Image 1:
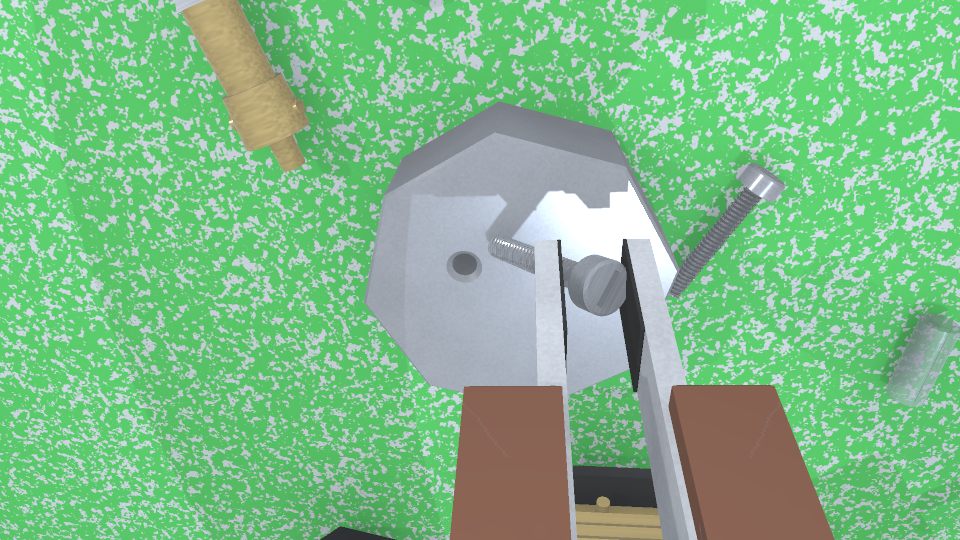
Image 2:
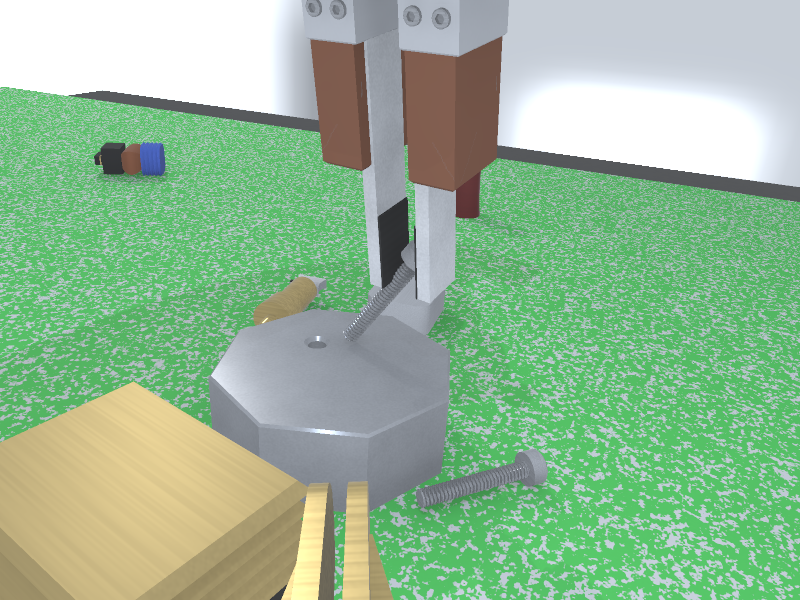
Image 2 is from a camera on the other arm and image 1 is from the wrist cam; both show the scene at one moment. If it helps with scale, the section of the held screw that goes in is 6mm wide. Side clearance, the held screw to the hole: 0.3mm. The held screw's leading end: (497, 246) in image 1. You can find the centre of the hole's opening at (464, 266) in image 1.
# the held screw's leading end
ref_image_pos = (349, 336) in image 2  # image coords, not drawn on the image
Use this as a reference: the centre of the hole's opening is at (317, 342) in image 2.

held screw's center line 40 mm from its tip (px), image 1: (595, 284)
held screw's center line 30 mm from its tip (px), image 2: (399, 280)
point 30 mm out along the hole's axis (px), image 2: (317, 264)
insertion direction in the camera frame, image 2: [-0.06, 0.90, 0.43]
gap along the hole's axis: 2.4 mm
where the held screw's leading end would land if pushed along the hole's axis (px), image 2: (349, 342)
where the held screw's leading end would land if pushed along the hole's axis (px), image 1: (498, 241)

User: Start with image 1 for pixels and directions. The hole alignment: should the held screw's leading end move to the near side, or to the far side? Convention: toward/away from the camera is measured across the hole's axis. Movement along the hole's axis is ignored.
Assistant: far side

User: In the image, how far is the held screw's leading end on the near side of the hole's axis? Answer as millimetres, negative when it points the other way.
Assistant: 8.5

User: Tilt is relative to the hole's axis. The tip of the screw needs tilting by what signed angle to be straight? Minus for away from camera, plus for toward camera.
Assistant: +18.6°

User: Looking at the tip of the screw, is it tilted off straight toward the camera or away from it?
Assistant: Away

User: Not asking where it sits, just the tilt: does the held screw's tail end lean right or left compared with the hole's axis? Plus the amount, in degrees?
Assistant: right, 29.3°

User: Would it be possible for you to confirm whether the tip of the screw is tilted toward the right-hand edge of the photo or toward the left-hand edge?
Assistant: It is tilted toward the left-hand edge.
